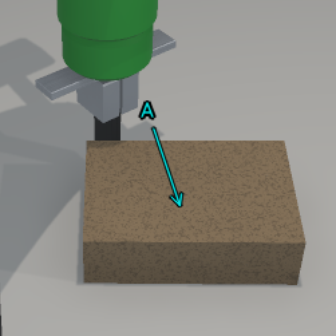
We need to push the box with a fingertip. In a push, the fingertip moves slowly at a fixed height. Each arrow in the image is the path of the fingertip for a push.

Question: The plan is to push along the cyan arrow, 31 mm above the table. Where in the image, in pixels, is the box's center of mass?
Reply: (187, 209)

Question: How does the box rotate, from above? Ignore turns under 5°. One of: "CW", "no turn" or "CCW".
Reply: CCW
